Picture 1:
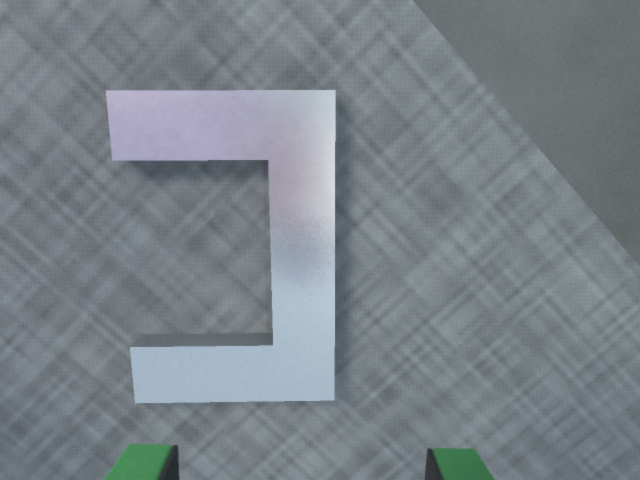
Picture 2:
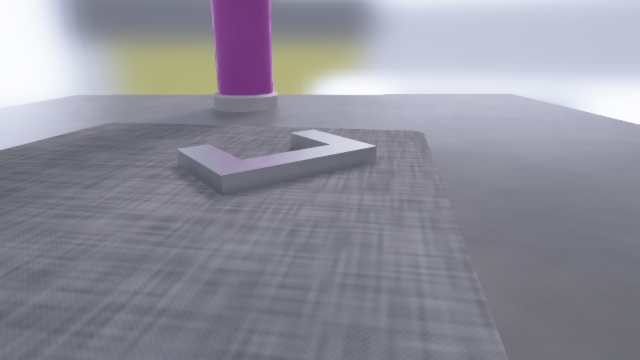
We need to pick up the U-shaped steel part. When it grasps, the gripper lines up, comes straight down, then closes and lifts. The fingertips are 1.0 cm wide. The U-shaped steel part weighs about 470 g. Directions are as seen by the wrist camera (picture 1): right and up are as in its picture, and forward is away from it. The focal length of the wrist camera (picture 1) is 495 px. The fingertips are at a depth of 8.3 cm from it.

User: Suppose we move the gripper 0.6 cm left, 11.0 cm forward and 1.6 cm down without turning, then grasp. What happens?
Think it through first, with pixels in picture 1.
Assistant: Open fingertips: (244, 379) and (349, 381)
Their height above the table: 0.7 cm
Way in: a finger hits the U-shaped steel part at (240, 397).
Answer: A finger hits the U-shaped steel part on the way in.

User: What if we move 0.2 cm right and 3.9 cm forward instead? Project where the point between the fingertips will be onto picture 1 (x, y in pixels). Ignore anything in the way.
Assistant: (318, 398)

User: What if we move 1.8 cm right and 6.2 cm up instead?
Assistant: (407, 104)

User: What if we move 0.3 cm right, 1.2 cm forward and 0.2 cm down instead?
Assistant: (321, 455)
